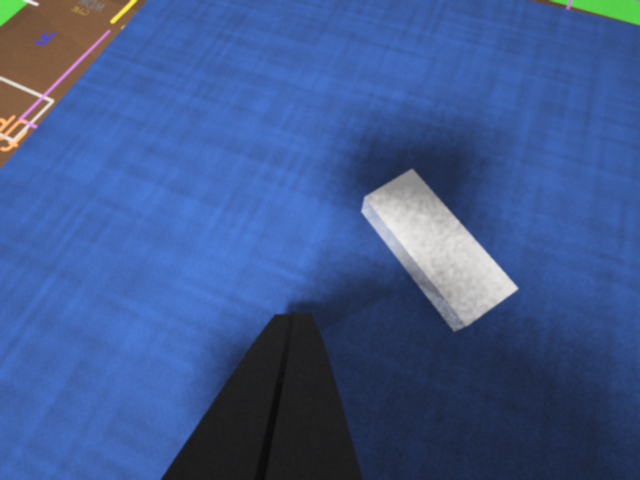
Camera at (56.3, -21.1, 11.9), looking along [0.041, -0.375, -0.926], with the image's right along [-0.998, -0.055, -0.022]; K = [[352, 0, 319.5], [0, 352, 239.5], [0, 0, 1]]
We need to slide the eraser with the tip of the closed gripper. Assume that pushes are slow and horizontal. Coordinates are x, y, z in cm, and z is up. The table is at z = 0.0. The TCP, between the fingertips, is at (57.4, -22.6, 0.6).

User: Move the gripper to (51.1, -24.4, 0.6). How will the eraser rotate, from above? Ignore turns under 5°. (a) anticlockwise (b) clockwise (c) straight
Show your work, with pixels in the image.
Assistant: The push goes from (294, 327) to (491, 281).
In the image, it goes mostly right.
The center of mass is at (432, 246).
The push's line passes below the center of mass.
Pushing right, below the center of mass, turns it counterclockwise.
Answer: a

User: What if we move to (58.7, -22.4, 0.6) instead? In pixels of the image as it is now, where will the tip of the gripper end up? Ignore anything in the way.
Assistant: (252, 333)

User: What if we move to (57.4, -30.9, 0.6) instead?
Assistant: (311, 119)

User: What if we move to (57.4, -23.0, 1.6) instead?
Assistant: (293, 309)

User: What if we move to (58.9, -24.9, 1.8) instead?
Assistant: (247, 244)
